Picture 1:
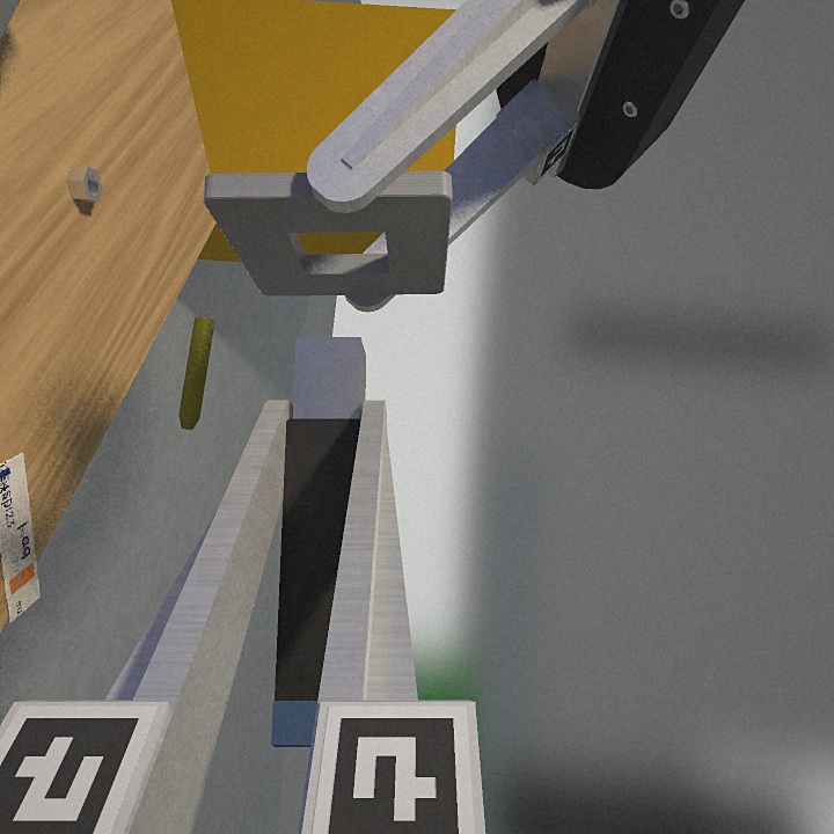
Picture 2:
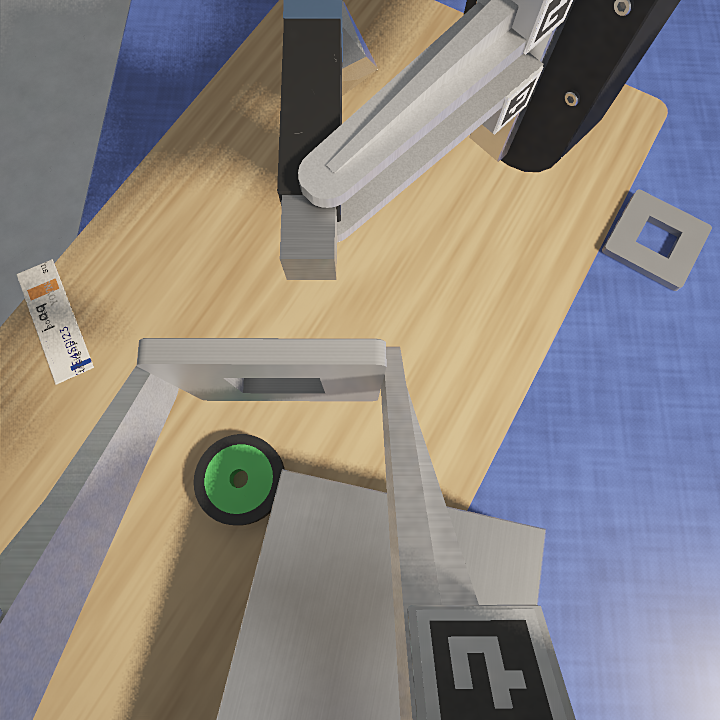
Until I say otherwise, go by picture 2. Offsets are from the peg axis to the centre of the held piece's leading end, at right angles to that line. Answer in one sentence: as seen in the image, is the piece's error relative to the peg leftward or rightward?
Its error is leftward.
